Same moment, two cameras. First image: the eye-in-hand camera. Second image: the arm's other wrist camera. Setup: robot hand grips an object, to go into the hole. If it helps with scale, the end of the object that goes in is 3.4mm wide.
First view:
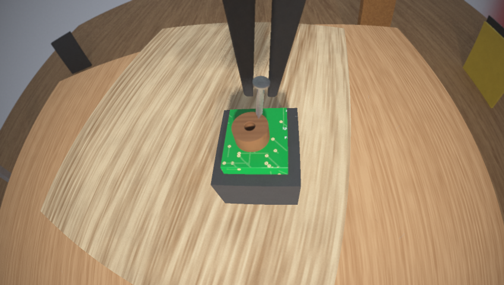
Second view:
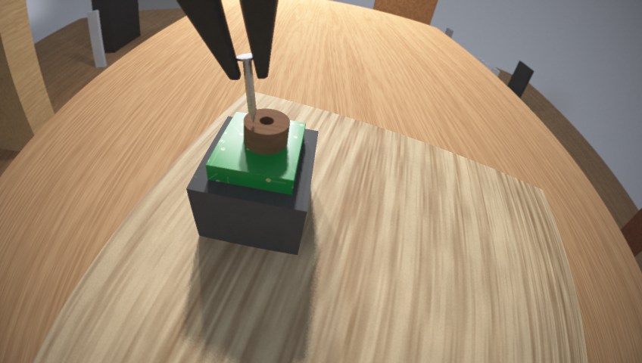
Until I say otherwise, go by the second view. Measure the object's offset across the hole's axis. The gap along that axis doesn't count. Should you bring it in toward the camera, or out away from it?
Out away from it

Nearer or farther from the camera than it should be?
nearer

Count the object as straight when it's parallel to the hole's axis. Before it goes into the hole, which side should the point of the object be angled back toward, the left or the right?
It should be angled back toward the left.

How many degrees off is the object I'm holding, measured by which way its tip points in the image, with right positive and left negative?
8°

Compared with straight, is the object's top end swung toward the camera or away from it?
The top end is swung away from the camera.

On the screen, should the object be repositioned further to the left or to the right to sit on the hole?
It should be repositioned further to the right.

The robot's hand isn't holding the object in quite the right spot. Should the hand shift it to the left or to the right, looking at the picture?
It should shift it to the right.
